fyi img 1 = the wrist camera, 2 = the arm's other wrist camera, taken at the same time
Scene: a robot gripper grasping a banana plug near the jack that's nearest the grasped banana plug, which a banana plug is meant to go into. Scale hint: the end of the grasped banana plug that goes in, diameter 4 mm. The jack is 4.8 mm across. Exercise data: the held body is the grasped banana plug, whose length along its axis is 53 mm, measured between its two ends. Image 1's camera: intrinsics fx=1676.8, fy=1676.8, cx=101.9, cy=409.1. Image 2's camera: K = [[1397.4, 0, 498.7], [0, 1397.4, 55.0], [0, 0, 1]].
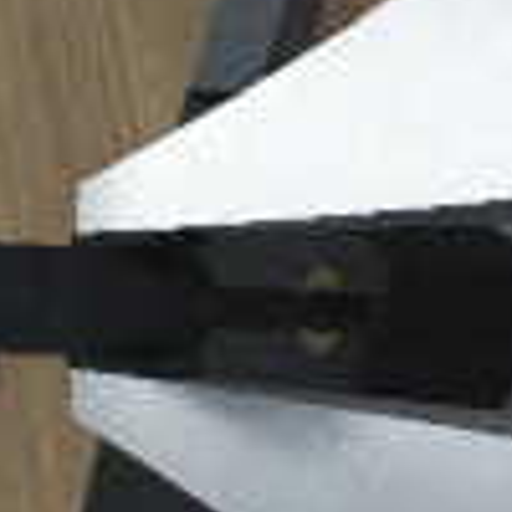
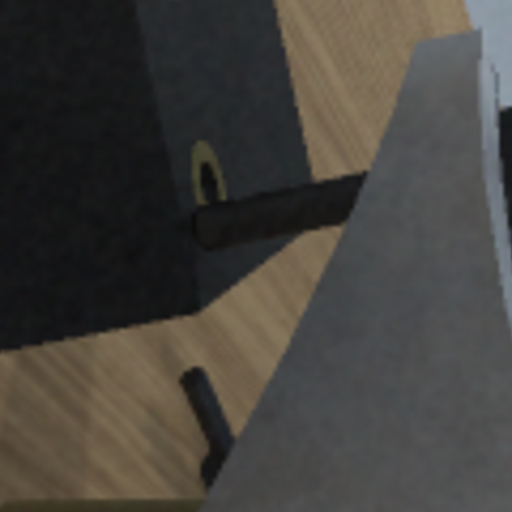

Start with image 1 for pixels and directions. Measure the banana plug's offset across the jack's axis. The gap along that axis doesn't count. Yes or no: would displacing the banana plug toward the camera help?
No
